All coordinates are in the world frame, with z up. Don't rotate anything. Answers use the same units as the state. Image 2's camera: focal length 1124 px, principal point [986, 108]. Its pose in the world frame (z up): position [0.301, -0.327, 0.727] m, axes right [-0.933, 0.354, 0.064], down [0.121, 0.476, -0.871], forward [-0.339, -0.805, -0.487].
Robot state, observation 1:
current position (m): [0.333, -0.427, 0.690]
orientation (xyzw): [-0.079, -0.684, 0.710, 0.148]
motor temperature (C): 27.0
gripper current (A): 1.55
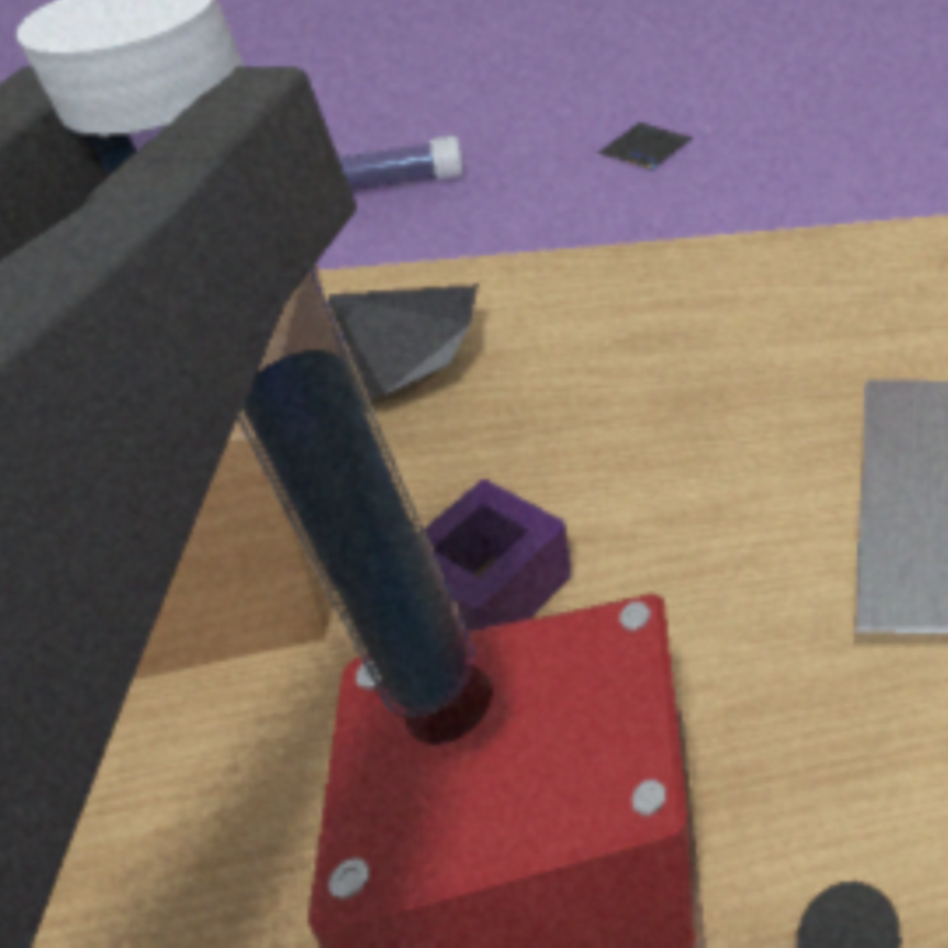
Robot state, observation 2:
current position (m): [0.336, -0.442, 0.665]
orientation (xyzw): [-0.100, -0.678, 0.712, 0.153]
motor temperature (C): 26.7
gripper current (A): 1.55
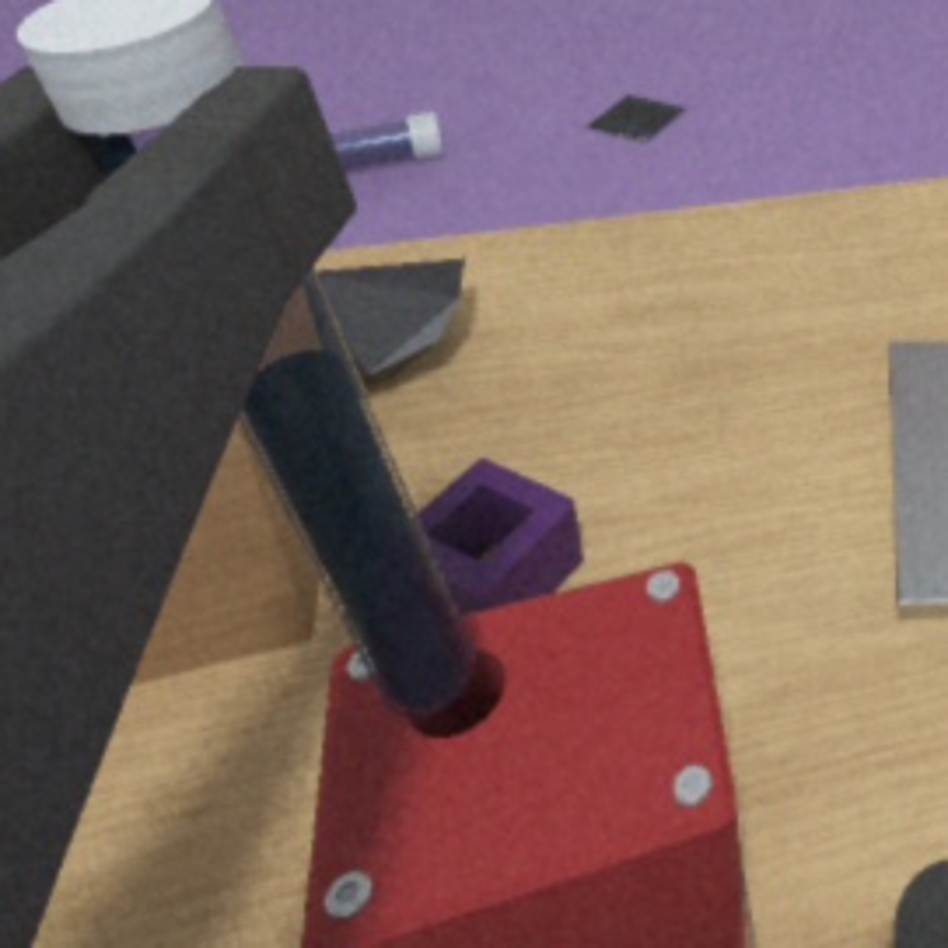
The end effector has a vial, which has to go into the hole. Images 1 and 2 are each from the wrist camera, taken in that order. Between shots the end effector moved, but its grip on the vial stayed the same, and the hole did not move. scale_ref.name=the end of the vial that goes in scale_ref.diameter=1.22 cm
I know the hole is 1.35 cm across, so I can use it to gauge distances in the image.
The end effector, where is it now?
[0.336, -0.442, 0.665]

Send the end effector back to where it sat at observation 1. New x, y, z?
[0.333, -0.427, 0.690]

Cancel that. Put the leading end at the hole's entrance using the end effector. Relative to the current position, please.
[-0.002, -0.003, -0.009]

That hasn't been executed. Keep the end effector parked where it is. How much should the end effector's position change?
[0.000, 0.000, 0.000]
